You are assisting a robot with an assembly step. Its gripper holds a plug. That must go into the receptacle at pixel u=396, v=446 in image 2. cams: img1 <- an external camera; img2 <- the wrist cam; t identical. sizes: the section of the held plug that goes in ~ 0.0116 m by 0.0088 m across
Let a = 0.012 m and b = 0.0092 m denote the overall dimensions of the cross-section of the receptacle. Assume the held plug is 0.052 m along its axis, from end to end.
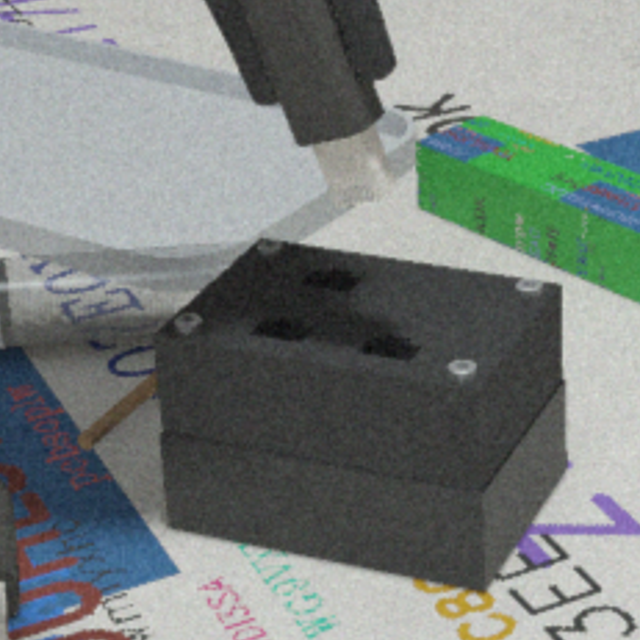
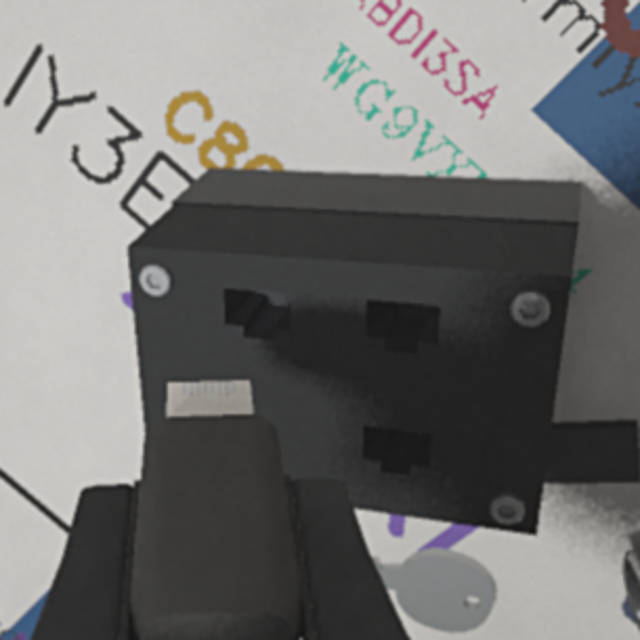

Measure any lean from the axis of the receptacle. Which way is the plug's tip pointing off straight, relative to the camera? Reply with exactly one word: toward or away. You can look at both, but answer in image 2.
away
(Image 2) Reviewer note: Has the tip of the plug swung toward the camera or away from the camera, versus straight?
The tip has swung 7° away from the camera.
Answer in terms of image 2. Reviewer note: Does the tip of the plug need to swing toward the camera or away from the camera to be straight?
The tip needs to swing 7° toward the camera.
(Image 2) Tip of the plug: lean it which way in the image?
Right
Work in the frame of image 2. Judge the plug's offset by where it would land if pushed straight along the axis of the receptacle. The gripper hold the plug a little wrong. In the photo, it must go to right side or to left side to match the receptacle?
Right side
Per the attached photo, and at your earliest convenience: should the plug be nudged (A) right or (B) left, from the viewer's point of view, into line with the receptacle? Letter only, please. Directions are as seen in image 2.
A
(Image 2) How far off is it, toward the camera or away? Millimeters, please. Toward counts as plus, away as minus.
+15.3 mm
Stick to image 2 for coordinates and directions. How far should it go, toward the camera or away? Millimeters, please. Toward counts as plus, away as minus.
-15.3 mm
